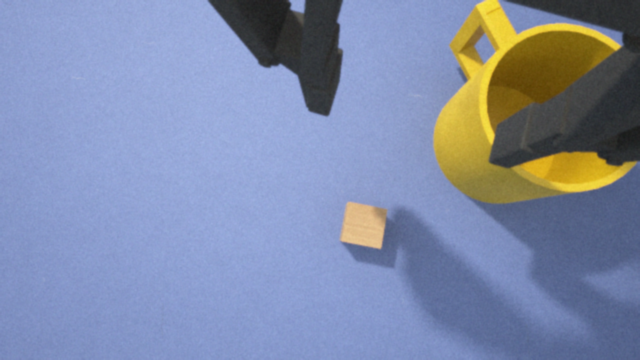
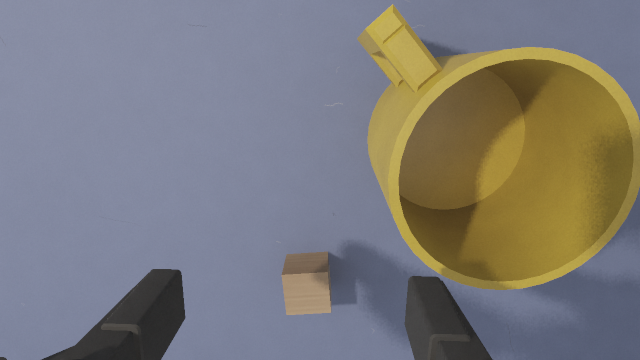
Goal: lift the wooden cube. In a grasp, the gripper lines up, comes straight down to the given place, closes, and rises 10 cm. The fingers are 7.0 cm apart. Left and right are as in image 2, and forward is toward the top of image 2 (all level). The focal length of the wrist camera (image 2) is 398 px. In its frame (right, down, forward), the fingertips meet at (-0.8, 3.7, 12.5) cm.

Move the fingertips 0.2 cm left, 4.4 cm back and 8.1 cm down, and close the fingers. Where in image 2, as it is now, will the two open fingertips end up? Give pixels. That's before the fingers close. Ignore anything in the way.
(241, 284) and (370, 288)

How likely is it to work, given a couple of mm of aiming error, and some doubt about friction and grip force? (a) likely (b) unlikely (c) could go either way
a

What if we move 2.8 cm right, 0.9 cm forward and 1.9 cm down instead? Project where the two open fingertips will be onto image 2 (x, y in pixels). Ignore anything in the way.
(280, 245) and (479, 250)

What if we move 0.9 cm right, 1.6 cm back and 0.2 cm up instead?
(213, 343) and (432, 351)
